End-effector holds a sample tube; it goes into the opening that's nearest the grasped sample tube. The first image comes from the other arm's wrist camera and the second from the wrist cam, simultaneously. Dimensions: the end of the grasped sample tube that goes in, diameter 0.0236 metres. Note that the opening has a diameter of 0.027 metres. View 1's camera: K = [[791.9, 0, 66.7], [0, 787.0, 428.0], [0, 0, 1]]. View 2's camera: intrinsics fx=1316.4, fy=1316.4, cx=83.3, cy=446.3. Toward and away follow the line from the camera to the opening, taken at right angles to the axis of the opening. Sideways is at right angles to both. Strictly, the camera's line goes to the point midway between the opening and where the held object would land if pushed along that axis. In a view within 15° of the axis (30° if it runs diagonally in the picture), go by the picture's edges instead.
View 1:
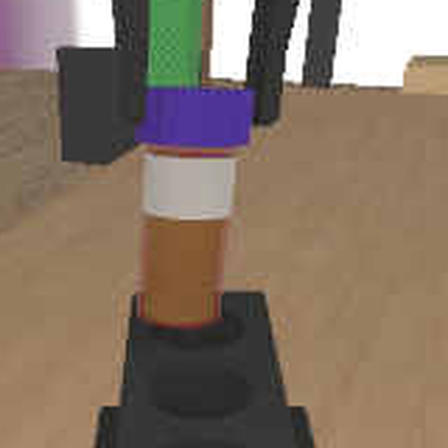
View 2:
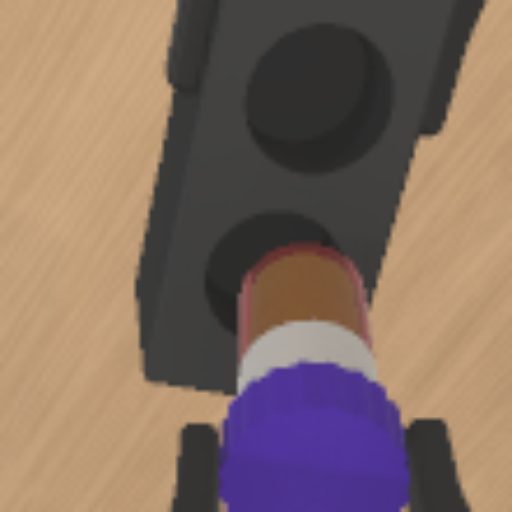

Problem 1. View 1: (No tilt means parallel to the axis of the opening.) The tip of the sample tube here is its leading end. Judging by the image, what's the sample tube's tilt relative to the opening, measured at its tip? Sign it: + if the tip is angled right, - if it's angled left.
-4°
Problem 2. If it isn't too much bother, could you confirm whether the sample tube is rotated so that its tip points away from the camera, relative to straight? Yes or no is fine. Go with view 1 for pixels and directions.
No
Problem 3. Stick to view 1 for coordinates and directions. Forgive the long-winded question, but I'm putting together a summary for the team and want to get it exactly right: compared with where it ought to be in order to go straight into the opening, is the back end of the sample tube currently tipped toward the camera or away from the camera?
Away
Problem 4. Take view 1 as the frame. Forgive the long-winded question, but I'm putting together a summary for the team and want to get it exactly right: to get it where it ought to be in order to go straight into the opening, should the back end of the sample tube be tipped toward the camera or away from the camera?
Toward
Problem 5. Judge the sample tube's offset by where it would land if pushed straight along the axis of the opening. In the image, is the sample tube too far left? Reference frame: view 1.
Yes
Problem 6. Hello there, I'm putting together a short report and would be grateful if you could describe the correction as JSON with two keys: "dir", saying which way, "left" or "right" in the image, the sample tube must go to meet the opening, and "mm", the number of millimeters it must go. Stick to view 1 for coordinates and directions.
{"dir": "right", "mm": 5.6}
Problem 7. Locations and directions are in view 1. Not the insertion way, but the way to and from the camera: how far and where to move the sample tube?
1.7 mm closer to the camera
